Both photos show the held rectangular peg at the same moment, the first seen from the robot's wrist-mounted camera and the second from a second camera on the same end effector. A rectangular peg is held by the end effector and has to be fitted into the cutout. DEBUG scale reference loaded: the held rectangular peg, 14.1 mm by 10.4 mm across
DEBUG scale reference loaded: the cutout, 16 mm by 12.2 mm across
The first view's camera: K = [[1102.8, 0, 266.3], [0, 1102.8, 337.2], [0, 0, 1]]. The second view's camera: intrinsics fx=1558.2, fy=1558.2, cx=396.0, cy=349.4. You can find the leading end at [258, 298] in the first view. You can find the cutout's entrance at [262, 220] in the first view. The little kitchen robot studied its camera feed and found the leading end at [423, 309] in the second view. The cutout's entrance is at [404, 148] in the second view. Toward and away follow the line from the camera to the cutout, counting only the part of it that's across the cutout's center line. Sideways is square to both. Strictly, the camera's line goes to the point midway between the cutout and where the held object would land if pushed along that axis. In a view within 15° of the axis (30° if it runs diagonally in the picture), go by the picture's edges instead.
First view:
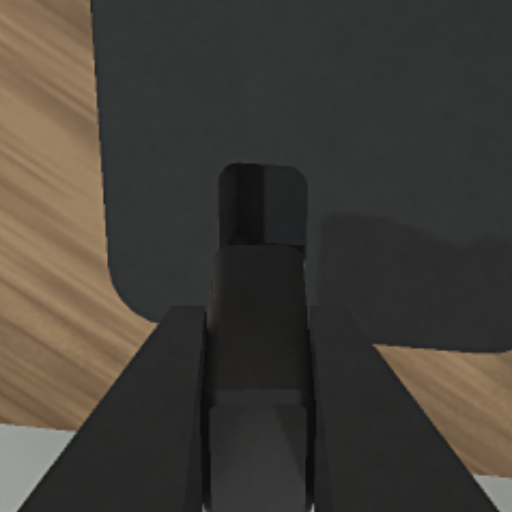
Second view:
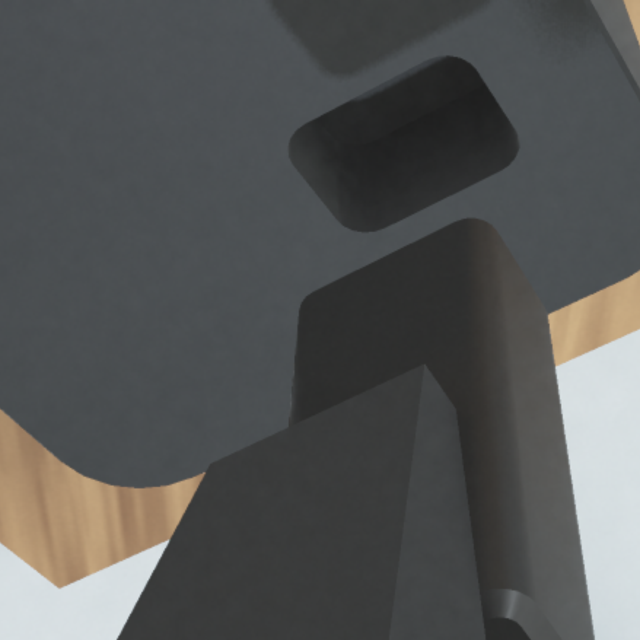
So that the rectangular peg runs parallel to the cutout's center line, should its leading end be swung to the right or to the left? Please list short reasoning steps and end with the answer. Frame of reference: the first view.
Leading end at [258, 298]
30 mm back along its center line: [258, 434]
If it were straight, that would be at [196, 429]
The difference has a component of 57.2 px to the right
At about 10.6 px/mm, that's 57.2 / 10.6 = 5.4 mm
Its rear end leans asin(5.4 / 30) = 10° that way, so its leading end points to the left
Answer: Right
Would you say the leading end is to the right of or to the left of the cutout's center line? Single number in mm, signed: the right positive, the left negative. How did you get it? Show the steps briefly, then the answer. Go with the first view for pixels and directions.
Leading end at [258, 298], cutout at [262, 220]
Gap along the axis ≈ 22.2 mm
Pushed straight in, it lands at [289, 230]
Its miss has a component of 28.5 px to the right
Scale that way ≈ 7.36 px/mm
Offset = 28.5 / 7.36 = 3.9 mm
Answer: +3.9
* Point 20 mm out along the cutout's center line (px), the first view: [230, 279]
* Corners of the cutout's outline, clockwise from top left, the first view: [217, 161], [308, 167], [305, 277], [219, 271]
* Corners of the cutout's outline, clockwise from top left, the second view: [273, 140], [459, 43], [532, 155], [355, 242]
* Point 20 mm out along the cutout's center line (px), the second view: [432, 328]
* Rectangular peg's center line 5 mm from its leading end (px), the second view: [424, 353]
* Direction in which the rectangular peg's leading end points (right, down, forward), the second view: [0.00, -0.57, 0.82]
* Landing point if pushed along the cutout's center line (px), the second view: [393, 107]
